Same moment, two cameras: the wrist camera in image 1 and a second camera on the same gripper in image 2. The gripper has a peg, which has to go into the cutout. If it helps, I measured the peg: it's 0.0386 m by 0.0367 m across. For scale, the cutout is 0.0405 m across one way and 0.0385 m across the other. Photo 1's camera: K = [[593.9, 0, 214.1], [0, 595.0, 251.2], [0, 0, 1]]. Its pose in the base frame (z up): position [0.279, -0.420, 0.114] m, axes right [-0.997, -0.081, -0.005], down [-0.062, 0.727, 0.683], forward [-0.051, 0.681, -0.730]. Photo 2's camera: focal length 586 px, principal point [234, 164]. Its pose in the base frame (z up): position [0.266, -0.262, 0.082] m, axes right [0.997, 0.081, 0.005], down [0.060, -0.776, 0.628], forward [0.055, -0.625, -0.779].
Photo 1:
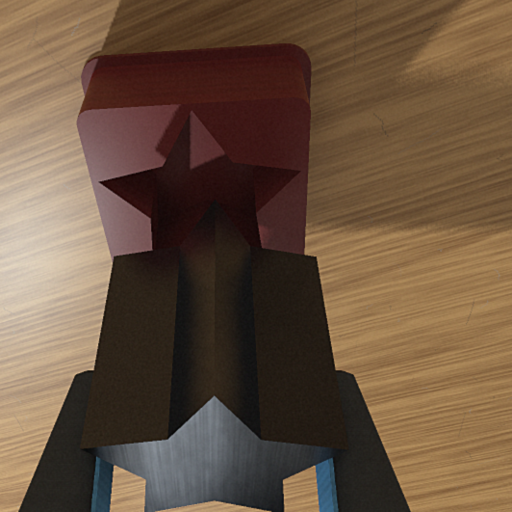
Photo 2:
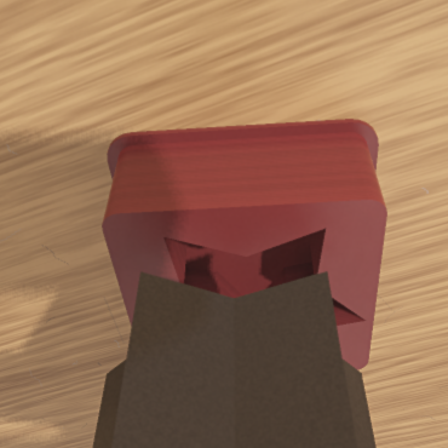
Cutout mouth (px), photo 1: [201, 202]
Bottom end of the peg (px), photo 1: [215, 278]
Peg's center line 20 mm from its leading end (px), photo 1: [214, 363]
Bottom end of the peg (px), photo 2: [234, 348]
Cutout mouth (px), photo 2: [250, 302]
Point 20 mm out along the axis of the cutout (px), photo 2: [253, 414]
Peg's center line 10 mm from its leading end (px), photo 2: [234, 414]
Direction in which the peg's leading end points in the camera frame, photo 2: [0.00, -0.61, 0.79]
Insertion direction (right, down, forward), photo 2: [-0.01, -0.63, 0.78]
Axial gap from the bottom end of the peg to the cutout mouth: 14 mm
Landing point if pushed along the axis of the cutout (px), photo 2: [233, 272]
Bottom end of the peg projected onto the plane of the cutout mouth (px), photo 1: [215, 231]
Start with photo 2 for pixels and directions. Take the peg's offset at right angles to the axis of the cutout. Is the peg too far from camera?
No
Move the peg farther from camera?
Yes
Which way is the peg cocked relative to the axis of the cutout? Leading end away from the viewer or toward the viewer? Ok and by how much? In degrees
1° away
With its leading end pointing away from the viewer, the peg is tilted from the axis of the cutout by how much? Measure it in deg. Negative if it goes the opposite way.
1
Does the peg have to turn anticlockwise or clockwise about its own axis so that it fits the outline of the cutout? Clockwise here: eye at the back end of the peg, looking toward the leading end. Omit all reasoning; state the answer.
Anticlockwise
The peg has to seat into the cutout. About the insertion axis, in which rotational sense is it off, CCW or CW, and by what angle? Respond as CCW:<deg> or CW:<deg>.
CW:4
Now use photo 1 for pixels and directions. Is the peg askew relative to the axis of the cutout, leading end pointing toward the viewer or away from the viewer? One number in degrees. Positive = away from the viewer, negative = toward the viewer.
-1
